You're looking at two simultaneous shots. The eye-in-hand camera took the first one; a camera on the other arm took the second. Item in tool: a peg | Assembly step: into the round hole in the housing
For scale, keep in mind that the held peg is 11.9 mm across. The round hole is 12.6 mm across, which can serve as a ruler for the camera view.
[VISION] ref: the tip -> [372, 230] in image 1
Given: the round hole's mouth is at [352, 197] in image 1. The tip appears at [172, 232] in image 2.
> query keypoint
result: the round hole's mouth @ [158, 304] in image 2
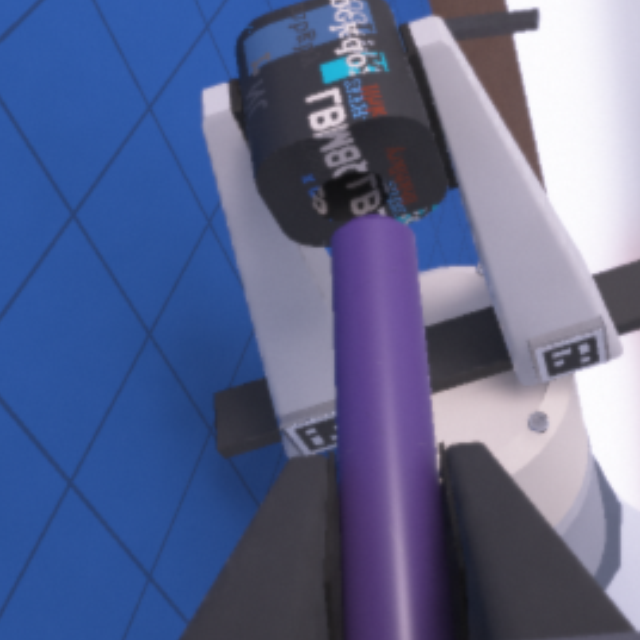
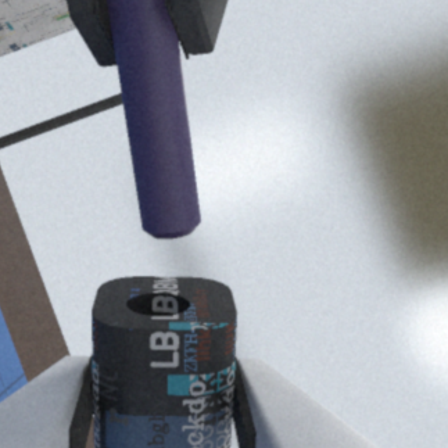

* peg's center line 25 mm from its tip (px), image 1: [383, 401]
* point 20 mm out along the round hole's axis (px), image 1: [378, 306]
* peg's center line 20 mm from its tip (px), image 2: [158, 132]
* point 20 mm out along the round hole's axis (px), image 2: [159, 203]
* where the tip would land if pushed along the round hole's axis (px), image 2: [171, 290]
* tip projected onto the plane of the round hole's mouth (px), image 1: [355, 164]

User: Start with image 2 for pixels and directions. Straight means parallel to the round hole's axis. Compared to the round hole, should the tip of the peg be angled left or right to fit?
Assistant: Left.

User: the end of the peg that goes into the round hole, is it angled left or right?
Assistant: right

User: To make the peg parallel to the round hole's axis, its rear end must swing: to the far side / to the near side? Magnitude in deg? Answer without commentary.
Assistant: 1 deg to the far side

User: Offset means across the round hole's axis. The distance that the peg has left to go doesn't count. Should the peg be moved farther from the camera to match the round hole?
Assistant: No
